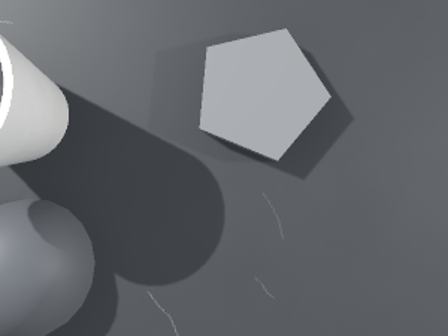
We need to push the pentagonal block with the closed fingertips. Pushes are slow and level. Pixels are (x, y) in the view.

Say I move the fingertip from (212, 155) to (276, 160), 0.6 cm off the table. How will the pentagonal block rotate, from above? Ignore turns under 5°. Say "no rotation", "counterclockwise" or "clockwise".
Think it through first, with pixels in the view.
In the view, it goes mostly right.
The center of mass is at (259, 94).
The push's line passes below the center of mass.
Pushing right, below the center of mass, turns it counterclockwise.
Answer: counterclockwise
